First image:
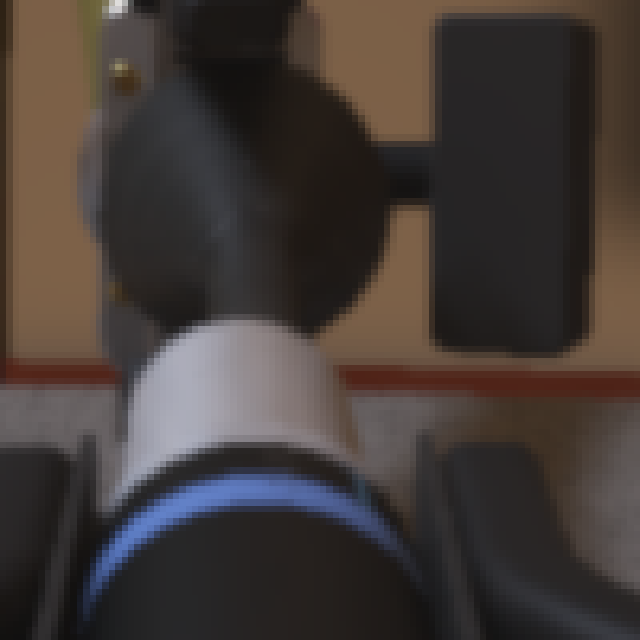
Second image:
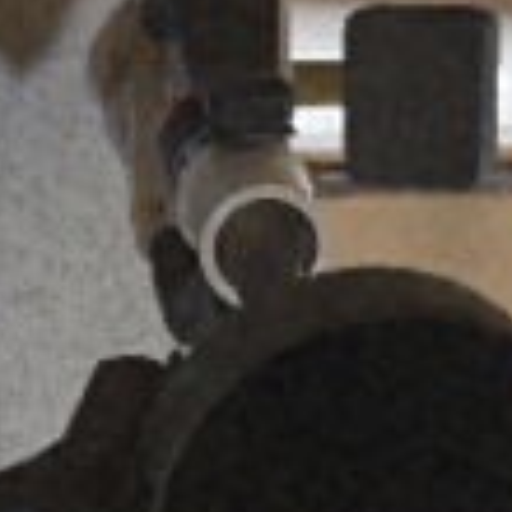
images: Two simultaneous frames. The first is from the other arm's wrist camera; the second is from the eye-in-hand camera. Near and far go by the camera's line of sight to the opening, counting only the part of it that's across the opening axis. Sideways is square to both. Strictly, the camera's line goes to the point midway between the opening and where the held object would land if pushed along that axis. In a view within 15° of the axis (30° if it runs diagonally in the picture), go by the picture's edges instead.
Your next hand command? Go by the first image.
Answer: Shift the held funnel 2.4 mm to the left and 2.8 mm toward the viewer. Then slide it straight in.
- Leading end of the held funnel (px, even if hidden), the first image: [261, 366]
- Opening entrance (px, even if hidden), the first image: [240, 426]
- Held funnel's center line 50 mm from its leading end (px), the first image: [246, 221]
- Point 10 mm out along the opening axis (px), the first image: [237, 383]
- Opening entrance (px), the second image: [266, 248]
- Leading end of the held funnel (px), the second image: [268, 278]
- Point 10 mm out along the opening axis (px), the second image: [276, 270]
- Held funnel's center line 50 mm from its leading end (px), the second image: [351, 455]
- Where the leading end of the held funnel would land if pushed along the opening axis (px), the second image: [247, 232]
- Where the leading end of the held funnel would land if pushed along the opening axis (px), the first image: [271, 454]

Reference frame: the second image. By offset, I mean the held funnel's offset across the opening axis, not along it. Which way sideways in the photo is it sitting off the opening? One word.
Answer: left

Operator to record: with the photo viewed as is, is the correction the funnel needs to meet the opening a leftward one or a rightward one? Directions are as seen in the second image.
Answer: Rightward
